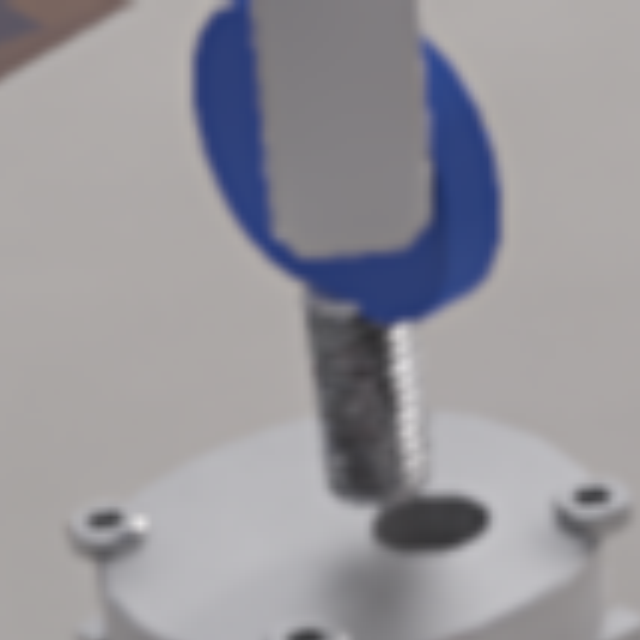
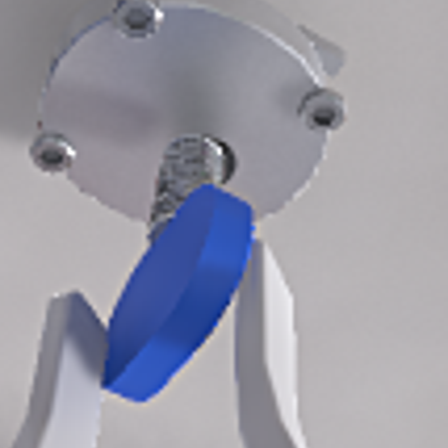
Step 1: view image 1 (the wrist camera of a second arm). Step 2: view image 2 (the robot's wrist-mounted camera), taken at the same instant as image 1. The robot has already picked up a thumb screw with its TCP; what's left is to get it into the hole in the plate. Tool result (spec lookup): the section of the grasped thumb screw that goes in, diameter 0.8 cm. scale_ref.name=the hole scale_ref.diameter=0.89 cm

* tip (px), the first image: (378, 479)
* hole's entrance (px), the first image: (430, 523)
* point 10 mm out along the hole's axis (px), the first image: (422, 394)
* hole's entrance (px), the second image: (202, 163)
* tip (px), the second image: (193, 158)
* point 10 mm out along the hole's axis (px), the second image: (200, 212)
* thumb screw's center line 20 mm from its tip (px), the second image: (176, 267)
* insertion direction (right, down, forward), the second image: [0.11, -0.72, 0.69]
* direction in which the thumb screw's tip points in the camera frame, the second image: [0.17, -0.72, 0.68]
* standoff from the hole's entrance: 3.6 mm
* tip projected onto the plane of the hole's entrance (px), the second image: (194, 141)
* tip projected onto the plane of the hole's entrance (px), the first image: (381, 524)
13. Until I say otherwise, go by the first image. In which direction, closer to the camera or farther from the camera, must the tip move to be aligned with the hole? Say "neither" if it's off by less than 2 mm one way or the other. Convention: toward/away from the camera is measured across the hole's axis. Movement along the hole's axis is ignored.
neither
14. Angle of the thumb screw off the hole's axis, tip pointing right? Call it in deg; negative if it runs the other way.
+1
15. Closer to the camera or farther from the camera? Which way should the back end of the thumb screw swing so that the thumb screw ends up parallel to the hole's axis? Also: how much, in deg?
3° farther
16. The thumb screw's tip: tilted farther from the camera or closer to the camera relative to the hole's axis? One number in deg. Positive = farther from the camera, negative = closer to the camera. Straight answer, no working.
+3
